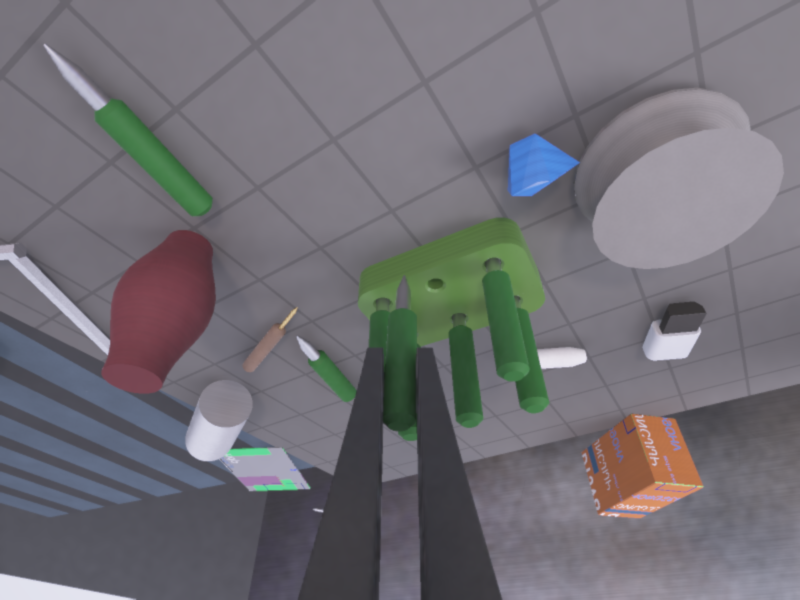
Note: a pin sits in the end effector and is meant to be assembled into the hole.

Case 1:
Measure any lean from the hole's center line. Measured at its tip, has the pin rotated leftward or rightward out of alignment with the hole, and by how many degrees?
Rightward, 2.0°
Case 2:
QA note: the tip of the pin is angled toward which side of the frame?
Right
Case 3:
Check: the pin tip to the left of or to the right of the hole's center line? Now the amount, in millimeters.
left, 12.1 mm
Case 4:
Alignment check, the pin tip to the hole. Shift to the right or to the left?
right
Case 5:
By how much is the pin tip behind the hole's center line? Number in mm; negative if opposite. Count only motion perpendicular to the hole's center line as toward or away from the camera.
-8.9
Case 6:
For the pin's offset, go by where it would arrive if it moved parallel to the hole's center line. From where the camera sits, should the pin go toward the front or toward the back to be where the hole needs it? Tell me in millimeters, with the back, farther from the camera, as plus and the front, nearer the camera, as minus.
+8.9 mm
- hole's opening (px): [435, 285]
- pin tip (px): [404, 275]
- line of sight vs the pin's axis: 45.8 degrees
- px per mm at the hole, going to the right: 2.5
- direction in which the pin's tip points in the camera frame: [0.03, -0.75, 0.66]
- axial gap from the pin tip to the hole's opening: 2.4 mm
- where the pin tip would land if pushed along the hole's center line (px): [404, 271]
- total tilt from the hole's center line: 2.0 degrees
